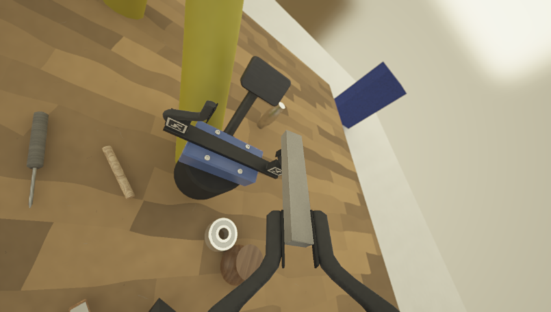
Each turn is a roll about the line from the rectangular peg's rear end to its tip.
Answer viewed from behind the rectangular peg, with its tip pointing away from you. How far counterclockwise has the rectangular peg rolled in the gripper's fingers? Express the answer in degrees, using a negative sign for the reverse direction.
-28
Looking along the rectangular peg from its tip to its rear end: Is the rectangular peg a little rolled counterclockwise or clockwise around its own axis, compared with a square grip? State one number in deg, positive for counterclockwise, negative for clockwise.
+28
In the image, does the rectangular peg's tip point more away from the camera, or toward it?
away
